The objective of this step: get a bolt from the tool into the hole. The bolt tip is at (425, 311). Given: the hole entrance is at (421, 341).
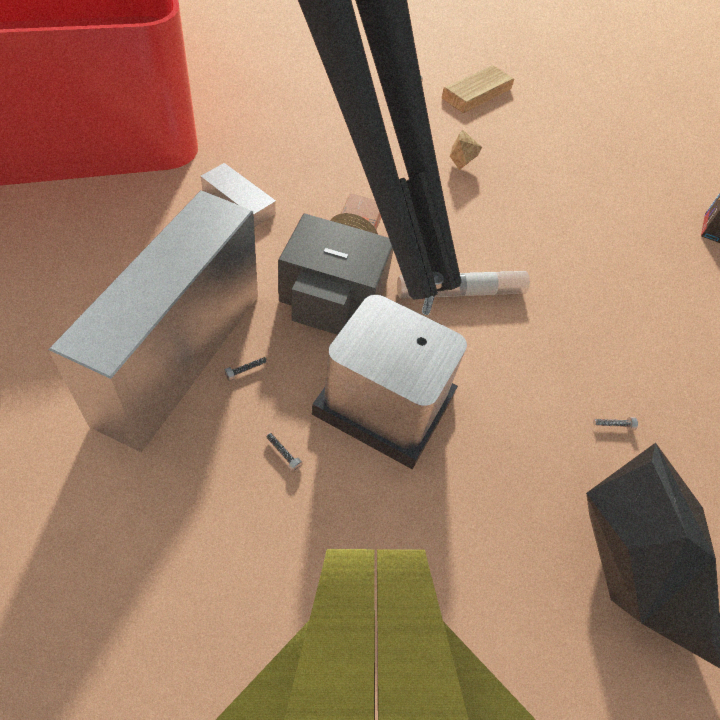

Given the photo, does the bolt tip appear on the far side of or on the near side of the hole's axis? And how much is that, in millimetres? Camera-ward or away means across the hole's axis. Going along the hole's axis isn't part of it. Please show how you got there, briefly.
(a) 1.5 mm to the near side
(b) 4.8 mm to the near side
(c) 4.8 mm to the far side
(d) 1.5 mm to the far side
Tip at (425, 311), hole at (421, 341)
Gap along the axis ≈ 15.1 mm
Pushed straight in, it lands at (418, 337)
Its miss has a component of 3.1 px to the far side
Scale that way ≈ 2.1 px/mm
Offset = 3.1 / 2.1 = 1.5 mm
=> d
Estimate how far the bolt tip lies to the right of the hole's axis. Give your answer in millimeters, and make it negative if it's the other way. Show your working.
Tip at (425, 311), hole at (421, 341)
Gap along the axis ≈ 15.1 mm
Pushed straight in, it lands at (418, 337)
Its miss has a component of 4.3 px left
Scale that way ≈ 2.68 px/mm
Offset = 4.3 / 2.68 = 1.6 mm
=> -1.6
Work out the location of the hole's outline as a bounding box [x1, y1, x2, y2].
[416, 337, 427, 345]
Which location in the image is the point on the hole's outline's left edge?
(416, 339)
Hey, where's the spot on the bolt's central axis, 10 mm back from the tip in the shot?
(431, 293)
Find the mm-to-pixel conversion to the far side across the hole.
2.1
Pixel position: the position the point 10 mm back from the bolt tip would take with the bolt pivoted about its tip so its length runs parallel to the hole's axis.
(431, 293)
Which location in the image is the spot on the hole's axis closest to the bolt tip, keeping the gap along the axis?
(429, 316)
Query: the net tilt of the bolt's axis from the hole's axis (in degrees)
0
